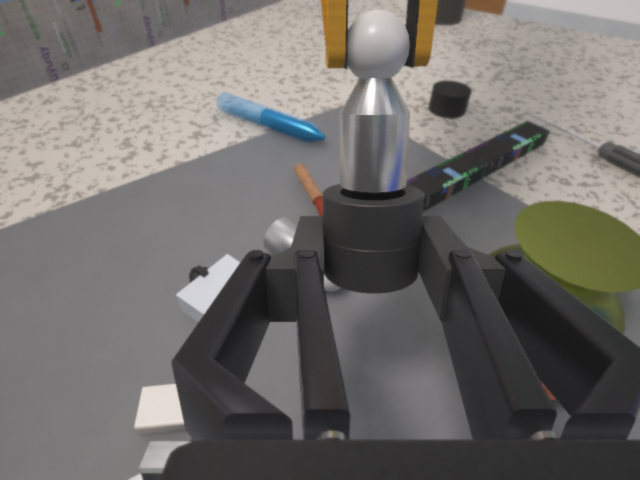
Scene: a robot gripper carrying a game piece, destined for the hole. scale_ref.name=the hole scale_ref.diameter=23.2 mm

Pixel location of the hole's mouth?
(372, 191)
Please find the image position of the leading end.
(372, 185)
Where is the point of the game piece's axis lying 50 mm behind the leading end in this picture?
(376, 26)
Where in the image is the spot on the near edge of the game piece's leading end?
(372, 193)
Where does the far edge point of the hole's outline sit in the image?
(372, 184)
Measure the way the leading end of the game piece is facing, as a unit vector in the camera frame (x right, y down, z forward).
[0.02, 0.93, 0.36]
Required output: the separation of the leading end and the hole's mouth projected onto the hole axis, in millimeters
2.2 mm
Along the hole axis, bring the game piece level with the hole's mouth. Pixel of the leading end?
(372, 191)
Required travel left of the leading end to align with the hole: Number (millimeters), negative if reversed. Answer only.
0.1
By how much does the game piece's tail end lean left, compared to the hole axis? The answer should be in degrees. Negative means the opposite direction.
0
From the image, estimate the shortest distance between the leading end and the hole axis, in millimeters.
0.1 mm
